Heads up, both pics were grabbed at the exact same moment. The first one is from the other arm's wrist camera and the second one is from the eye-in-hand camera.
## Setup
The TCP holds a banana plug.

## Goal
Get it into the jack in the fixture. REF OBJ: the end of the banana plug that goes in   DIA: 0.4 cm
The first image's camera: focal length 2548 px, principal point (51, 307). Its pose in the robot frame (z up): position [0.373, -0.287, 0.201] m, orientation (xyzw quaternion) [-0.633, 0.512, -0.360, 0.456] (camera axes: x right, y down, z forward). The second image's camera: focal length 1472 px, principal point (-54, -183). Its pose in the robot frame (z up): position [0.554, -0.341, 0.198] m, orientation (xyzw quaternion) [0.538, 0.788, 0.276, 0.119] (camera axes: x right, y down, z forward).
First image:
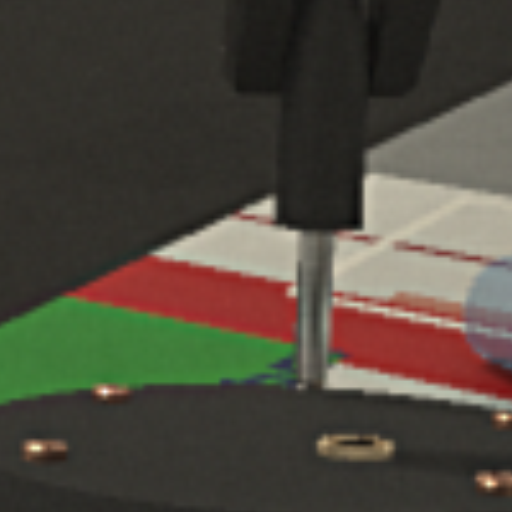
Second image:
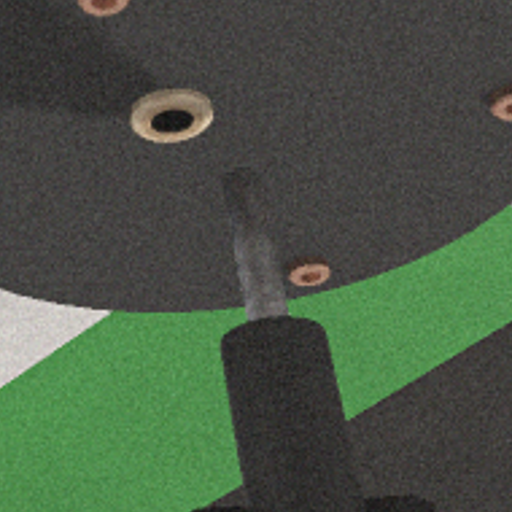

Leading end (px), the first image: (310, 383)
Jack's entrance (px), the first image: (356, 442)
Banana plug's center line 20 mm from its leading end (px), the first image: (318, 209)
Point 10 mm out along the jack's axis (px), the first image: (360, 357)
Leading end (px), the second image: (240, 174)
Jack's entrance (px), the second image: (172, 121)
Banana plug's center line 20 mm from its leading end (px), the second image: (276, 360)
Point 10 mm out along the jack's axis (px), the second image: (185, 204)
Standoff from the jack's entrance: 7.0 mm
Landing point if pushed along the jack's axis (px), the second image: (228, 116)
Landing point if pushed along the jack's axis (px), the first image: (307, 444)
